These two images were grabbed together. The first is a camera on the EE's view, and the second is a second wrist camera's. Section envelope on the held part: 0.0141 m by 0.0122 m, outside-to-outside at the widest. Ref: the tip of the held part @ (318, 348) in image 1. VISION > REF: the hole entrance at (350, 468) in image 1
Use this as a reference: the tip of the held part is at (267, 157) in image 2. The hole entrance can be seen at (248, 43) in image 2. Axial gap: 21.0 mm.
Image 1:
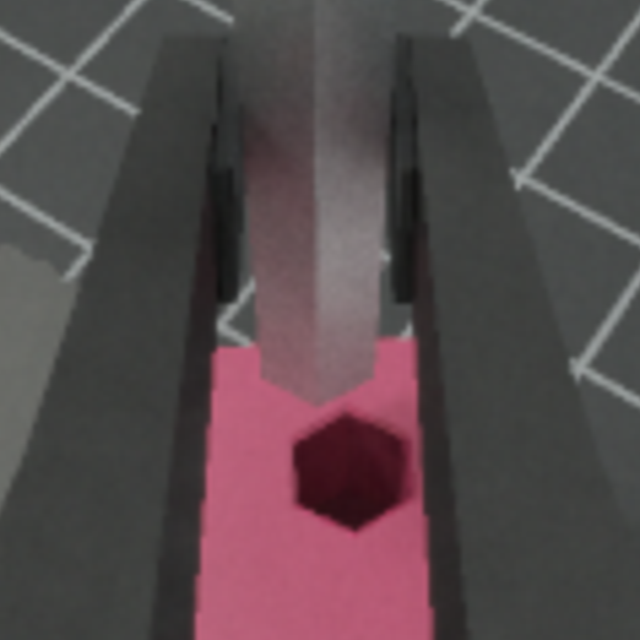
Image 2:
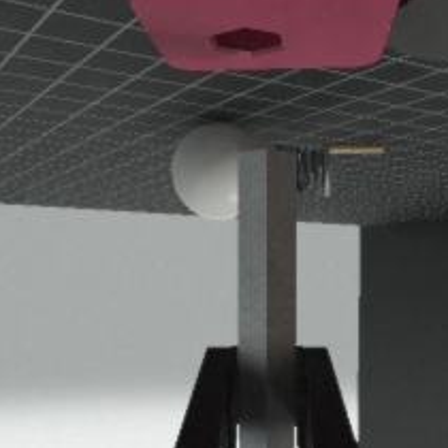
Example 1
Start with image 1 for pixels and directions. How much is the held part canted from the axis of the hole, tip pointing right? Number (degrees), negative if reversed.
-0.3
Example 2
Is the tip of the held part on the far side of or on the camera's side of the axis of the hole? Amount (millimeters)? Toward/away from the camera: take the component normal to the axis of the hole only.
4.8 mm to the far side
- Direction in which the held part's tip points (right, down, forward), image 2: [0.00, -0.99, -0.10]
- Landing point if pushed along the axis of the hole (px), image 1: (319, 431)
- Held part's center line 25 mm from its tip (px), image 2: (267, 277)
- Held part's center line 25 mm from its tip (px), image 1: (317, 238)
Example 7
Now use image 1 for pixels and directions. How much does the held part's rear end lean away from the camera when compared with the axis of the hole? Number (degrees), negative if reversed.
-2.9
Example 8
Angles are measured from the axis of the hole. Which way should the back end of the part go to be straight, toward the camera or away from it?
Away from the camera, by 2.9°.
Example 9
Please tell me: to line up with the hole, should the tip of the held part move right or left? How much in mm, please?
3.7 mm right
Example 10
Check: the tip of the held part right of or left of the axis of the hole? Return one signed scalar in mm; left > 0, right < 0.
3.7
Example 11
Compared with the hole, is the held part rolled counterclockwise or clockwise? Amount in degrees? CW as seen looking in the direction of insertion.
2.9 deg clockwise
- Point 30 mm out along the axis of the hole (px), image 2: (249, 198)
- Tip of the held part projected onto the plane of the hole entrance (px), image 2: (266, 51)
